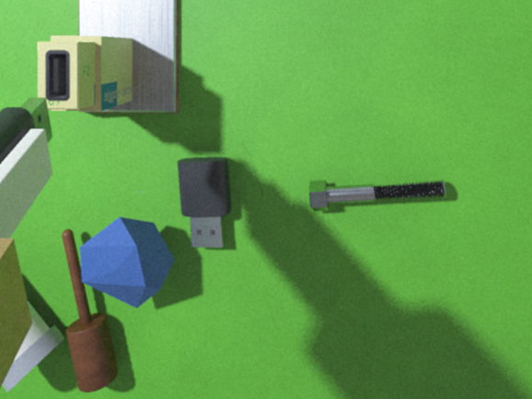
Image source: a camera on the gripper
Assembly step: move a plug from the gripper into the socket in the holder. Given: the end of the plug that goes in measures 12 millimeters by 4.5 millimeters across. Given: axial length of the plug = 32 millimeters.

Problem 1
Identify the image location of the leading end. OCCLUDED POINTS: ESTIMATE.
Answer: [41, 117]

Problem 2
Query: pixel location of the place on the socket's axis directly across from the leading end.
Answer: [38, 77]

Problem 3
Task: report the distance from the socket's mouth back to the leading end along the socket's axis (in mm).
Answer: 11.4

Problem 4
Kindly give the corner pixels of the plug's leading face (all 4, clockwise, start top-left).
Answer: [29, 97], [46, 97], [53, 137], [36, 137]

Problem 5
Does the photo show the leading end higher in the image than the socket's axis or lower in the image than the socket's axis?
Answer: lower

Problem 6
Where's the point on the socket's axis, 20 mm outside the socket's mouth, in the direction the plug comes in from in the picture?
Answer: [21, 79]

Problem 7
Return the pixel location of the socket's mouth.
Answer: [57, 75]

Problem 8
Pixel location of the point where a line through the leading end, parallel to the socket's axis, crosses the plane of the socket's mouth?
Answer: [60, 112]

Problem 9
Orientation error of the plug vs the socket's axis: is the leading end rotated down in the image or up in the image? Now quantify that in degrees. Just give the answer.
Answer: 19.8° up

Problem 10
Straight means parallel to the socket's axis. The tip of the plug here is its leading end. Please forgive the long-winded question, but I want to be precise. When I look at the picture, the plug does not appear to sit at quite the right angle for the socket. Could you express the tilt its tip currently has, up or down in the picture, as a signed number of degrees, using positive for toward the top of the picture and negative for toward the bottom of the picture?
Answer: +19.8°
